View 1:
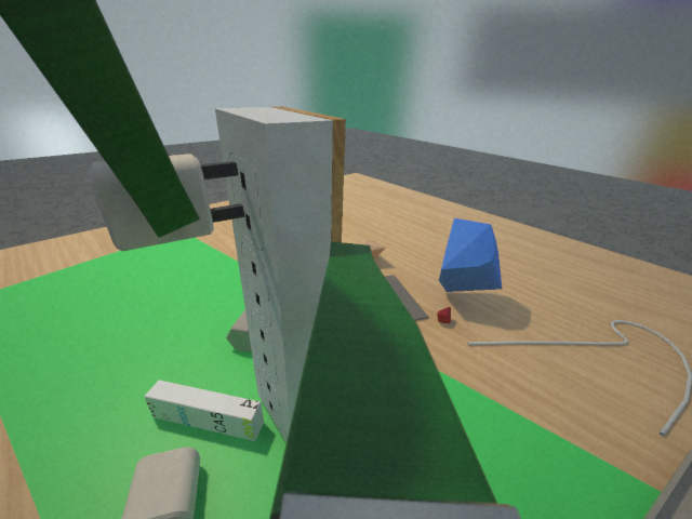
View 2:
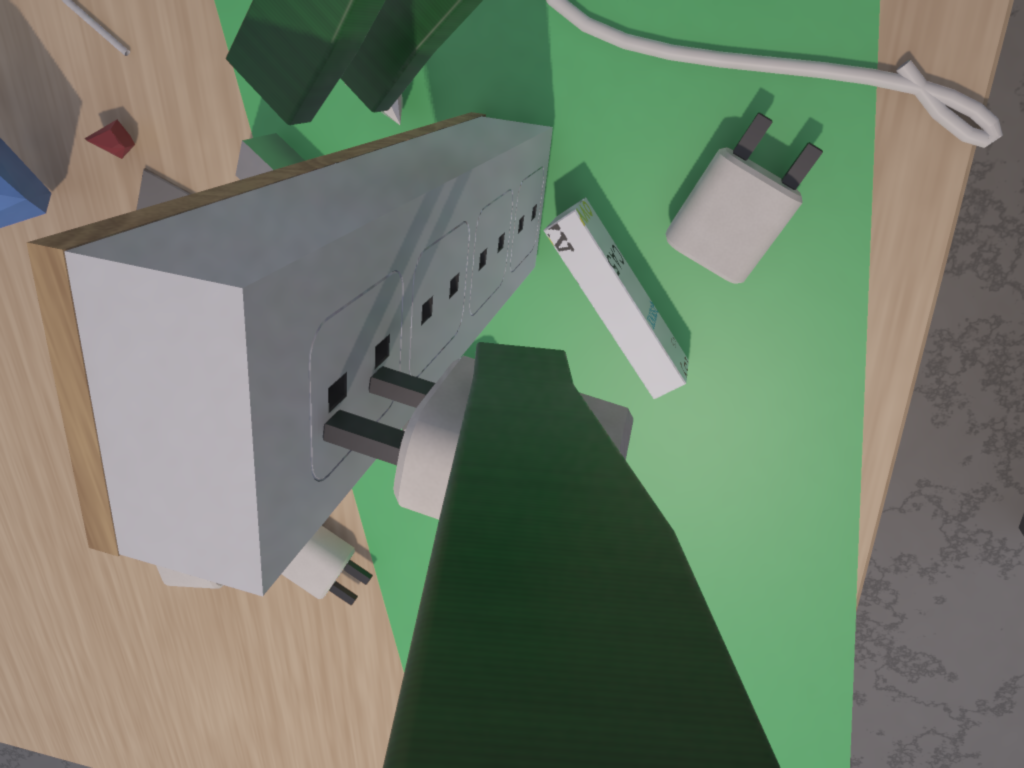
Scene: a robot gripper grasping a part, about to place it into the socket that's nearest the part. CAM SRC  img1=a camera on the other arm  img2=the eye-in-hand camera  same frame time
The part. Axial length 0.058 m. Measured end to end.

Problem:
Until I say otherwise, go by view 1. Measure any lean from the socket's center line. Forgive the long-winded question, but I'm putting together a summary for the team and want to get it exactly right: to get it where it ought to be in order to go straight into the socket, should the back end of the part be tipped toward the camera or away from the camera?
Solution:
Toward
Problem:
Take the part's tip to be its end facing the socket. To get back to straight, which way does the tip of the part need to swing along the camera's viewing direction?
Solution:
Away from the camera
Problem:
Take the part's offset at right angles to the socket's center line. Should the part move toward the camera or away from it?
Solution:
toward
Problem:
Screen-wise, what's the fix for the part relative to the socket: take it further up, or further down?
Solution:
Take it further down on the screen.
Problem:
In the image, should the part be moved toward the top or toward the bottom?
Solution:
Bottom
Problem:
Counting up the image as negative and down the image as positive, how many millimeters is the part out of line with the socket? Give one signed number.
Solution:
-6 mm
